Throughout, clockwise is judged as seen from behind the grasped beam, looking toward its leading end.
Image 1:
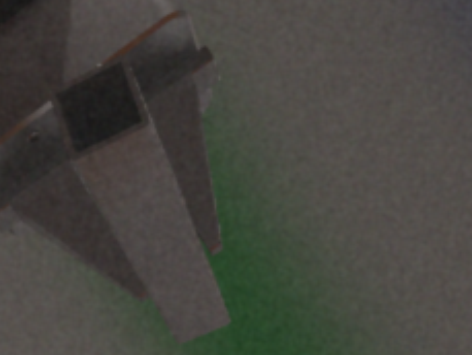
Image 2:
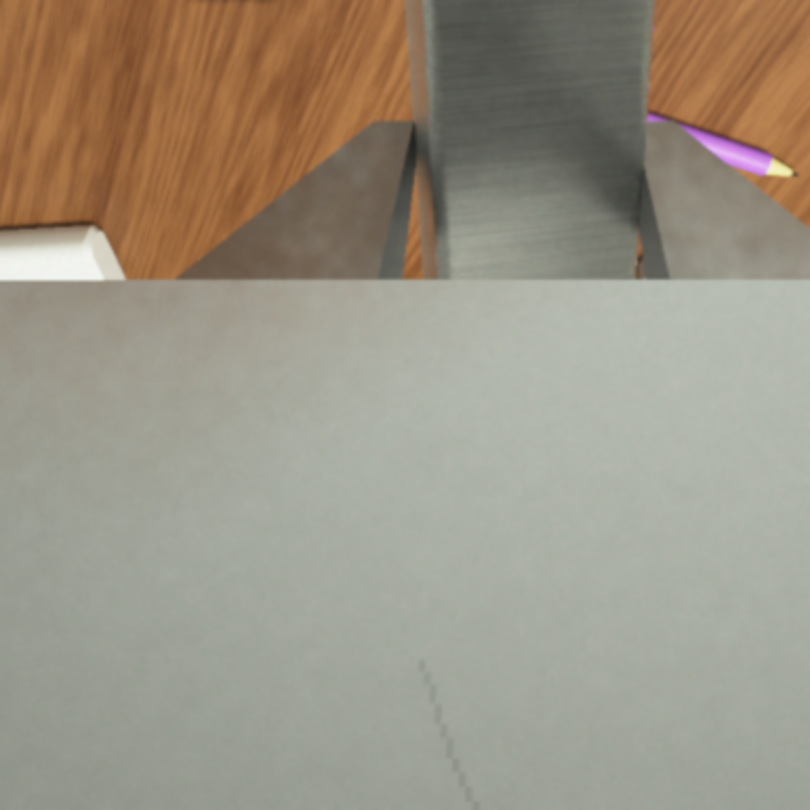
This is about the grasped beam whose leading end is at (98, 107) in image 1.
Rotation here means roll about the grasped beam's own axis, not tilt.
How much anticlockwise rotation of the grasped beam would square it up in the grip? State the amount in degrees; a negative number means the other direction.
-11
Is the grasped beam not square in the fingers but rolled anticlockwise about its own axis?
Yes
